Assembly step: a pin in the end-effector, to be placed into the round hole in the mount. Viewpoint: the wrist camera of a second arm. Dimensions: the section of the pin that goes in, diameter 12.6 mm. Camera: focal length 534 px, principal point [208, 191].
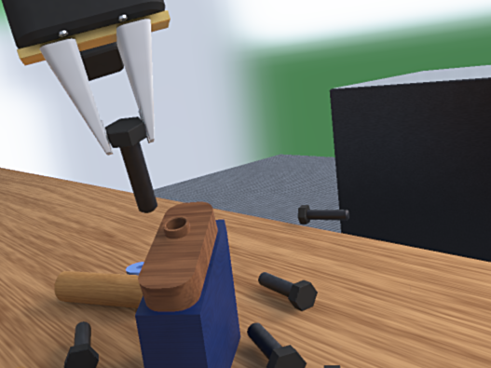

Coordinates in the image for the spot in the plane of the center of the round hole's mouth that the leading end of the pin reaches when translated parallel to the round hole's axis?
[153, 225]
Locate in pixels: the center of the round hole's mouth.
[175, 223]
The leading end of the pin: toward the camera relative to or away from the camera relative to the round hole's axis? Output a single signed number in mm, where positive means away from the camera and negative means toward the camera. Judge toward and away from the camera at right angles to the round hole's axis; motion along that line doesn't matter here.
5
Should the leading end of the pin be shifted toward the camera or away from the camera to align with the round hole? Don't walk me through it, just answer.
toward
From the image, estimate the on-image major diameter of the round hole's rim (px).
21
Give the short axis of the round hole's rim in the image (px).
11
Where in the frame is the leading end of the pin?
[148, 209]
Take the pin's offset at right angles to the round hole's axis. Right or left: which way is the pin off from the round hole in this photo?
It's off to the left.
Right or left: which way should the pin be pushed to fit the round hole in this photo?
It should be pushed to the right.
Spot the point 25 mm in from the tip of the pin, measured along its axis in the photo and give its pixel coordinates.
[138, 175]
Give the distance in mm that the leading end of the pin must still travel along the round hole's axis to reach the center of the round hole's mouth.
12 mm
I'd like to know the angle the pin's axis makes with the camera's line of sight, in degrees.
60
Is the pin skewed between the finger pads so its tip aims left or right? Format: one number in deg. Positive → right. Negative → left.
0
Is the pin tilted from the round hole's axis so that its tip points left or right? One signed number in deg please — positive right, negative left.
0
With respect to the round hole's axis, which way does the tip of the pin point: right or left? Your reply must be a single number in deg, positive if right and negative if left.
0
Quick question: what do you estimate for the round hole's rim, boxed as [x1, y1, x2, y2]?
[165, 217, 185, 229]
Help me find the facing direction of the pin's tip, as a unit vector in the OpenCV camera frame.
[0.19, 0.85, 0.49]
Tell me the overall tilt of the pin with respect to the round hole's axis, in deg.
0
